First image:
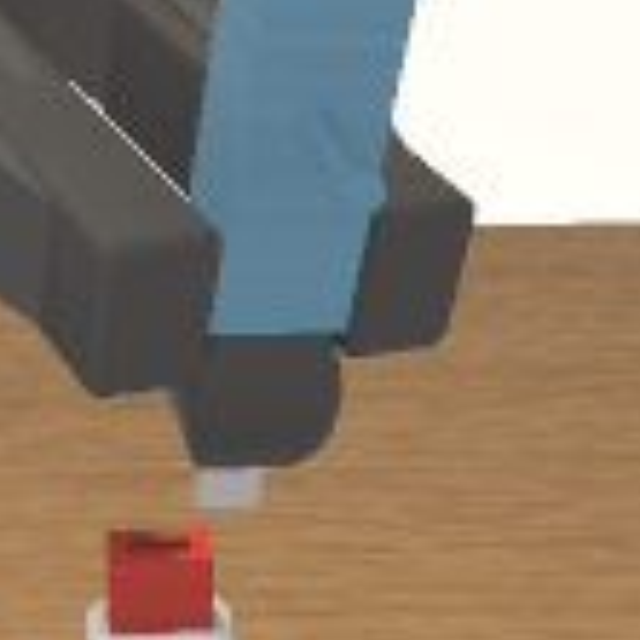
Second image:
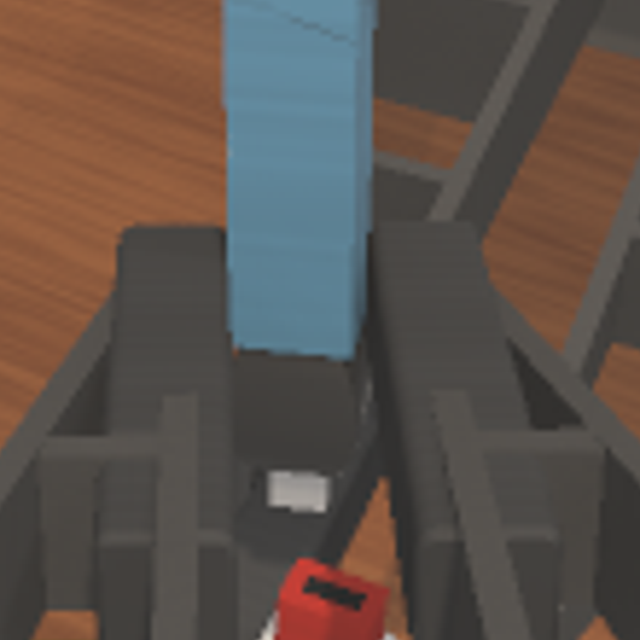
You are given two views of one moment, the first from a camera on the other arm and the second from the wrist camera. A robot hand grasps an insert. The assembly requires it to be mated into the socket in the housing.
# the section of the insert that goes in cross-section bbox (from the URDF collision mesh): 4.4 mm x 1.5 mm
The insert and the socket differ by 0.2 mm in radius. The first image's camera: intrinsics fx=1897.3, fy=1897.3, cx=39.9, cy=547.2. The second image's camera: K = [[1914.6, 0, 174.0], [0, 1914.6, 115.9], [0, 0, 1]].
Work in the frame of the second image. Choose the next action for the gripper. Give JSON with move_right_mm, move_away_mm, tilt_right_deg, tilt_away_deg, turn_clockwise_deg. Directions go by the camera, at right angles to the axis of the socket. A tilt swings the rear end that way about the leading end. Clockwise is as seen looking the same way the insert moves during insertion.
{"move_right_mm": 3.3, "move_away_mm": -4.2, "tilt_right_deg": 4, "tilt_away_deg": -10, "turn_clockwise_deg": 11}
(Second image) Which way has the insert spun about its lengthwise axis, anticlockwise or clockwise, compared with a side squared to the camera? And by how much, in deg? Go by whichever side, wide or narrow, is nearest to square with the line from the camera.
Unclear from this view: probably between 21° clockwise and 11° anticlockwise. I'd look again from closer, or from another side.
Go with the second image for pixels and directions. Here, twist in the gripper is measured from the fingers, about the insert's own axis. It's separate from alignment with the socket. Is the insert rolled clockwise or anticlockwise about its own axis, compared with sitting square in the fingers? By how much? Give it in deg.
Hard to tell from this view: somewhere between 19° clockwise and 13° anticlockwise. I'd look again from closer, or from another side.
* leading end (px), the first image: (223, 501)
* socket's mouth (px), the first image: (158, 544)
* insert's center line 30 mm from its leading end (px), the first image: (296, 98)
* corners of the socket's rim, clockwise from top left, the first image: (125, 539), (190, 537), (192, 549), (126, 551)
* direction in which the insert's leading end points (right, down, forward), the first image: [-0.09, 0.79, 0.60]
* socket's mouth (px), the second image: (333, 593)
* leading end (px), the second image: (299, 503)
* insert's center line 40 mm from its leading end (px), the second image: (300, 24)
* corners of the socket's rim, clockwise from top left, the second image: (309, 574), (366, 595), (358, 611), (300, 591)
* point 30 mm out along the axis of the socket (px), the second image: (365, 296)
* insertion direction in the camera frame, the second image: [-0.02, 0.82, 0.57]
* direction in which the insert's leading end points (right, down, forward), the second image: [0.02, 0.91, 0.41]
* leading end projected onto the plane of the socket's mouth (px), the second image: (295, 547)
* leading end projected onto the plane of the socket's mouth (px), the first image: (222, 563)
